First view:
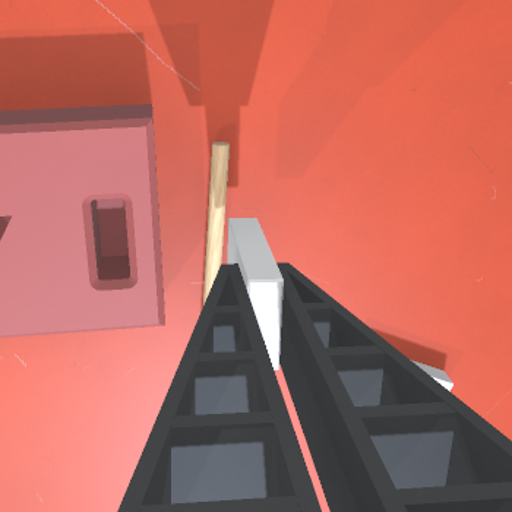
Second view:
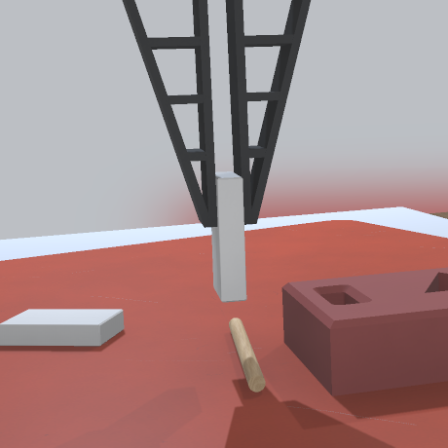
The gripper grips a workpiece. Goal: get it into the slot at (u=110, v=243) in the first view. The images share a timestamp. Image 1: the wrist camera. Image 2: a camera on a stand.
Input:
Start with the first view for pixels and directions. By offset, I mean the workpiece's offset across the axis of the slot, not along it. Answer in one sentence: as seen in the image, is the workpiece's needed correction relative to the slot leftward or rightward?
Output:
Its needed correction is leftward.
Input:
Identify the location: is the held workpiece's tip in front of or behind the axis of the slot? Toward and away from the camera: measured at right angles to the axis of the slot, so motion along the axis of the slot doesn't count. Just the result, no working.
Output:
behind
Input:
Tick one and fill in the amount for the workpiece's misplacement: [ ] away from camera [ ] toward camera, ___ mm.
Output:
Away from camera, 6.7 mm
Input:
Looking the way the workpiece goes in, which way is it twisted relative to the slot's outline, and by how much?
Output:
Clockwise, 3°
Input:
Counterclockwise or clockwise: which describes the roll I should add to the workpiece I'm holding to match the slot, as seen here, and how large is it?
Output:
Counterclockwise, 3°.
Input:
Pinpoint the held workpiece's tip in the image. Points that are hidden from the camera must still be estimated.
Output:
[241, 255]
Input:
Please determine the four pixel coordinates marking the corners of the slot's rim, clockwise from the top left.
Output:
[89, 202], [124, 200], [130, 281], [97, 284]
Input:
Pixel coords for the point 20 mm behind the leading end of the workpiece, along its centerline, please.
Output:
[252, 291]
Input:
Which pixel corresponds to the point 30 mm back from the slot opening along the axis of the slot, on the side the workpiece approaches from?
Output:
[102, 298]
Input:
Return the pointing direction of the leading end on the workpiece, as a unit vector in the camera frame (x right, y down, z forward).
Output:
[-0.08, -0.31, 0.95]
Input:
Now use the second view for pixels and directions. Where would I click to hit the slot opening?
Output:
[341, 294]
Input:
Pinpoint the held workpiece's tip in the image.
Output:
[229, 294]
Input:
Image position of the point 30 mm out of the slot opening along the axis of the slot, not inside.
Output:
[338, 197]
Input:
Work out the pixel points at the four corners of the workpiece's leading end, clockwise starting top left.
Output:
[214, 288], [236, 286], [245, 300], [222, 302]
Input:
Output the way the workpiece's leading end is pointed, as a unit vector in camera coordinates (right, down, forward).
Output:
[0.02, 1.00, 0.07]
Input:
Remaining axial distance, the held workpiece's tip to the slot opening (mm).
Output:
2.2 mm
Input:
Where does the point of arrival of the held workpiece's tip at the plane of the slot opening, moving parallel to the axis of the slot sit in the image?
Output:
[229, 301]
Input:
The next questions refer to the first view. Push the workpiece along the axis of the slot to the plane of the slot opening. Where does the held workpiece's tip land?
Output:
[240, 252]
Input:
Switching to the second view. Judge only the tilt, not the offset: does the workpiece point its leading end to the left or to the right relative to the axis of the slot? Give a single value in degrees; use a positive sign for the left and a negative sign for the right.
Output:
0
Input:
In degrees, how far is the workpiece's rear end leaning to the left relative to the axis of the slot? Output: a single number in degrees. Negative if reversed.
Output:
0
